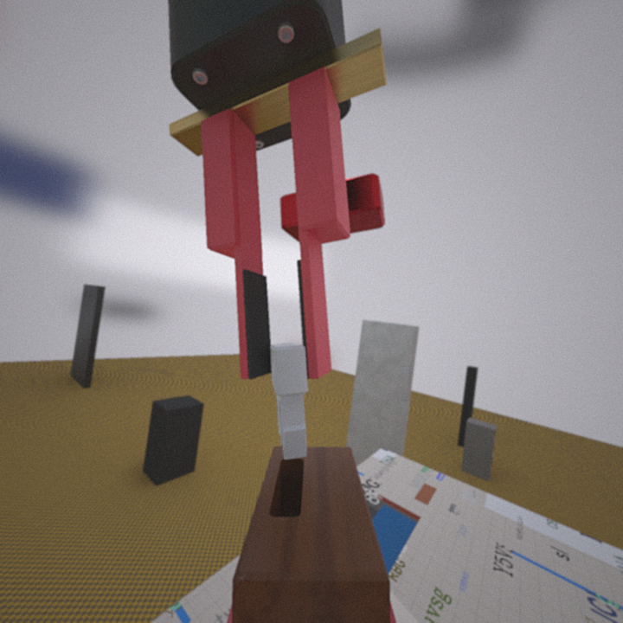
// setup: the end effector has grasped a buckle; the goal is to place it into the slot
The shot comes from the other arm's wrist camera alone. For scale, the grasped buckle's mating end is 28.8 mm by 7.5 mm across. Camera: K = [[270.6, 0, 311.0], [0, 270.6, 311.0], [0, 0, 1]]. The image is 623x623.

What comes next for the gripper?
Swing the buckle's back end 4.0 deg right and 3.1 deg toward the camera, pivoting on its leading end. Roll it 11.3 deg clockwise, as seen from its back end. Move the buckle 1 mm left and 11 mm toward the camera. Then slide it straight in.
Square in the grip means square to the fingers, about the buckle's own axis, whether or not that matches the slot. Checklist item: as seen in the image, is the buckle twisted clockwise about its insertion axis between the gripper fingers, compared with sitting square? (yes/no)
No
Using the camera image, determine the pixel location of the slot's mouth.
[289, 482]
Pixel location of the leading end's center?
[291, 442]
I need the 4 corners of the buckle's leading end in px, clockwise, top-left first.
[278, 431], [296, 428], [307, 456], [284, 459]
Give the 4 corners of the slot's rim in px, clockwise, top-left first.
[281, 458], [304, 458], [300, 517], [267, 516]
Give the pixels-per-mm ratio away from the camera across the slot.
1.9
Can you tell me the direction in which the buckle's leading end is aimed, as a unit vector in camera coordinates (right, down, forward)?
[0.07, 0.99, -0.08]
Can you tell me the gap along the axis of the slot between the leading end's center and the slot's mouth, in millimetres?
8 mm
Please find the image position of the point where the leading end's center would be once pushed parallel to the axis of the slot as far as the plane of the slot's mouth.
[291, 464]
